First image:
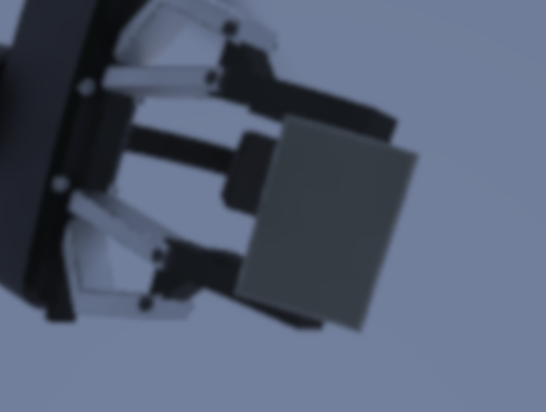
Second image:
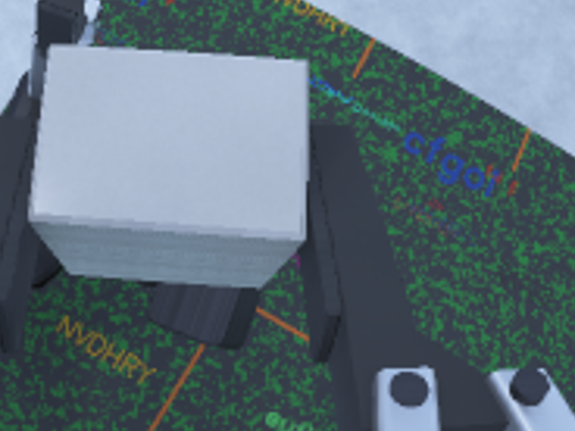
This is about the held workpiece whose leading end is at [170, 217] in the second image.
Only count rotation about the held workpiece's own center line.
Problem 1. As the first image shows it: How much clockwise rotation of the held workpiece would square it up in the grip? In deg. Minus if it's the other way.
2
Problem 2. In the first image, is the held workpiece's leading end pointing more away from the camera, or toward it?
Toward
